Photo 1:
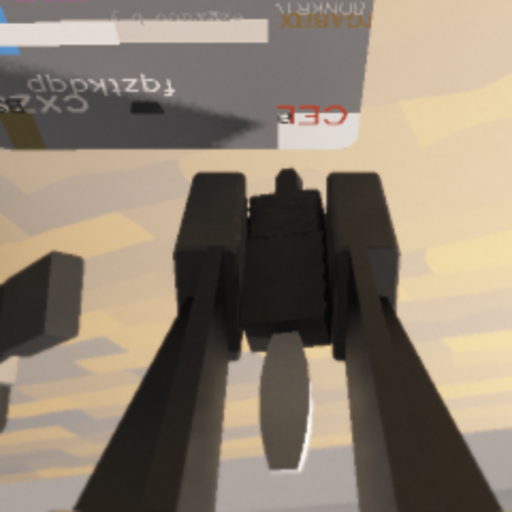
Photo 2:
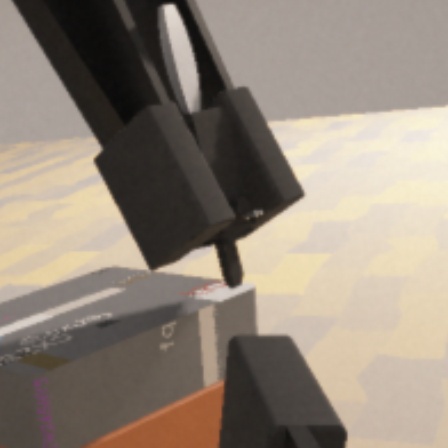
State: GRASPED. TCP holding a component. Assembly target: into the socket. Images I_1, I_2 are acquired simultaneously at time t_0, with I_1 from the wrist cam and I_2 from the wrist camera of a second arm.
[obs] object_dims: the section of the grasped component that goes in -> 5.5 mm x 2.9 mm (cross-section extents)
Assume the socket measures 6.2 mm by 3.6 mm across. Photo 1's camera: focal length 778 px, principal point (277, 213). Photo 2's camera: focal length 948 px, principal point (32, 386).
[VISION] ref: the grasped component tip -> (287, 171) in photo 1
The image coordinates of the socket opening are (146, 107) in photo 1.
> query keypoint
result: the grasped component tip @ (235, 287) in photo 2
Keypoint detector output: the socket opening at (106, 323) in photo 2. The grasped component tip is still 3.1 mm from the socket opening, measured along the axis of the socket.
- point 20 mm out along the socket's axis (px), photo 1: (134, 200)
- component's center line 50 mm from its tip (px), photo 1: (285, 395)
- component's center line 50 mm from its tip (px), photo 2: (180, 63)
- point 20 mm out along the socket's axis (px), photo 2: (96, 234)
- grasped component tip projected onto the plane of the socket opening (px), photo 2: (236, 300)
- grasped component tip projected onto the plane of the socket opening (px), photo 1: (287, 158)
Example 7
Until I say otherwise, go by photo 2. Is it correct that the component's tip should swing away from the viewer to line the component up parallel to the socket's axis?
yes
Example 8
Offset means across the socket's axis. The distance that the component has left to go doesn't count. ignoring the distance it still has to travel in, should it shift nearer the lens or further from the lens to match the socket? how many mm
nearer the lens, 7.7 mm
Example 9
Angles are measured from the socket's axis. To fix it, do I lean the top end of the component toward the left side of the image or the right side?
Right side
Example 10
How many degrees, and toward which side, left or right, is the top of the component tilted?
9.3 degrees, left
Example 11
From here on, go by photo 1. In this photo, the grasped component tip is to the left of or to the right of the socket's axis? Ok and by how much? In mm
right, 27.2 mm
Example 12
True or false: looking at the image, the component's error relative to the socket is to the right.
True
